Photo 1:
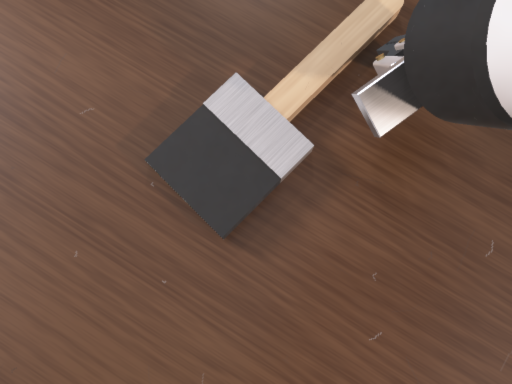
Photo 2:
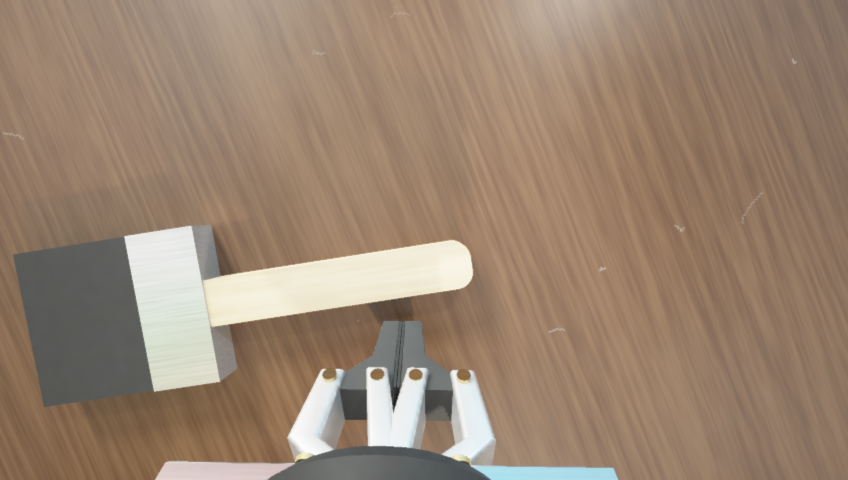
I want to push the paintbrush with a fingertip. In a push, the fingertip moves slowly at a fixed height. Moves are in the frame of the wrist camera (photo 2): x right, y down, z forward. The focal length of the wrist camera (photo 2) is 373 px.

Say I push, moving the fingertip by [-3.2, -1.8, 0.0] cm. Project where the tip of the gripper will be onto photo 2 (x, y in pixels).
[321, 289]

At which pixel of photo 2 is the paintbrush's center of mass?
[202, 302]

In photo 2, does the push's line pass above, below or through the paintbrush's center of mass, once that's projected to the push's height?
Above it

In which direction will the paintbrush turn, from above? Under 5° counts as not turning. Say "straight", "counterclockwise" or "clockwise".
counterclockwise
